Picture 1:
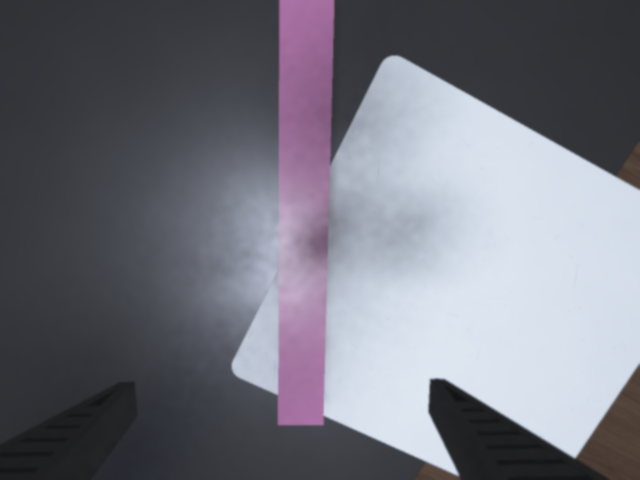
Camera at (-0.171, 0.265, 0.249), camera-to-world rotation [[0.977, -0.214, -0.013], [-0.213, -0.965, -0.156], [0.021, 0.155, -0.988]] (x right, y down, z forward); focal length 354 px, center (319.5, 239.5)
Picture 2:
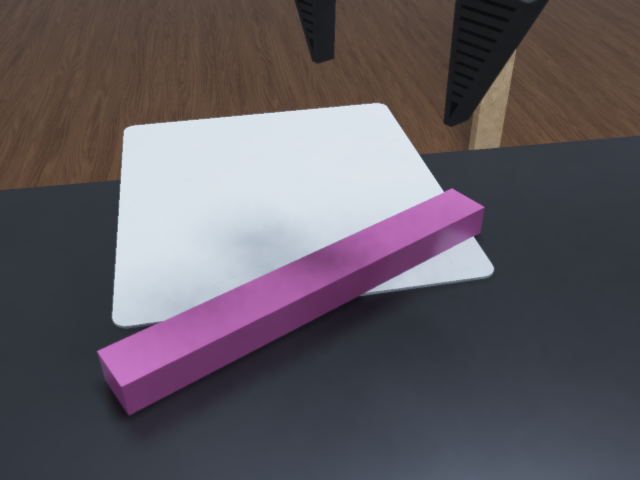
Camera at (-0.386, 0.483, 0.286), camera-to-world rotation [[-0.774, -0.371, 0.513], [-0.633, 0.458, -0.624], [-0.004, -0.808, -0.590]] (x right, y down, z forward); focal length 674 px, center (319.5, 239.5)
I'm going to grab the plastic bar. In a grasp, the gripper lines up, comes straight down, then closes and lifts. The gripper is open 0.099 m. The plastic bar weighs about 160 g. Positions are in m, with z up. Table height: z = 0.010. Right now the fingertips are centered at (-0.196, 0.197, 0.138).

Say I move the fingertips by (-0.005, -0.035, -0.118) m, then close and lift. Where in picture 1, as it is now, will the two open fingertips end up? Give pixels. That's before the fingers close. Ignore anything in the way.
(230, 342) and (374, 341)

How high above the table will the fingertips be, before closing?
0.010 m

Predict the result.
It's held firmly, and lifts cleanly.
